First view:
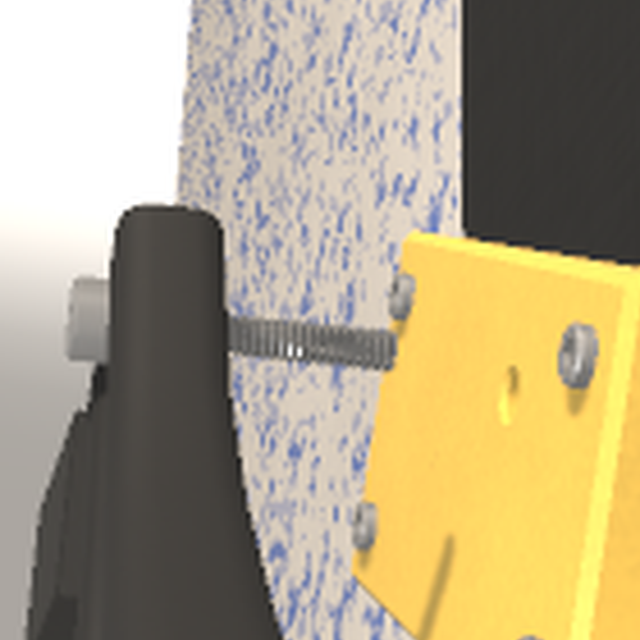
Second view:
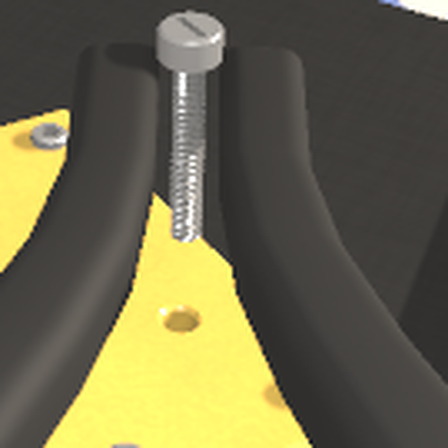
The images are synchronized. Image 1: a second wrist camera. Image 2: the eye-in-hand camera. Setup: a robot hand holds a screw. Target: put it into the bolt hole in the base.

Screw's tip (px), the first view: x=393, y=351
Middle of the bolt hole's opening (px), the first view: x=509, y=395
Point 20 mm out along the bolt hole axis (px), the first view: x=220, y=349
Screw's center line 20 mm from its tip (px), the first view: x=102, y=320
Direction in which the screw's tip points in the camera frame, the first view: [0.99, 0.11, 0.07]
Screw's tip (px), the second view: x=185, y=233
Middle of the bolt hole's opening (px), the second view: x=179, y=318
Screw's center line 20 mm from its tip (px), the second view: x=190, y=48
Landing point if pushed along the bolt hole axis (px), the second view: x=178, y=299
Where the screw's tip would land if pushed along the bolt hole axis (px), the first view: x=502, y=369
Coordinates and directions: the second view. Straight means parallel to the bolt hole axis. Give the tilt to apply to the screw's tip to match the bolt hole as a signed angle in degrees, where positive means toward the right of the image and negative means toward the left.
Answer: -4°
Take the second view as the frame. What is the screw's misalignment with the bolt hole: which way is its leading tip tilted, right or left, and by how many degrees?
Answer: Right, 4 degrees
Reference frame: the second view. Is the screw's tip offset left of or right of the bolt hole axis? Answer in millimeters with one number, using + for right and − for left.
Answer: -0.3
